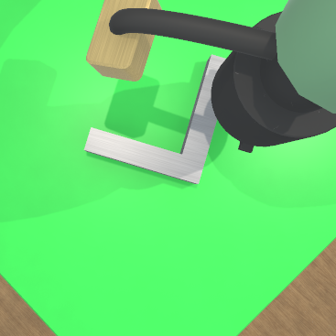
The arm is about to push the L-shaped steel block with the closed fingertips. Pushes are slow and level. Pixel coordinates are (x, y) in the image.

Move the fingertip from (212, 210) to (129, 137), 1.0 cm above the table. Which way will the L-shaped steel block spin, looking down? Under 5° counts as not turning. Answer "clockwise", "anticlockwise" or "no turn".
clockwise
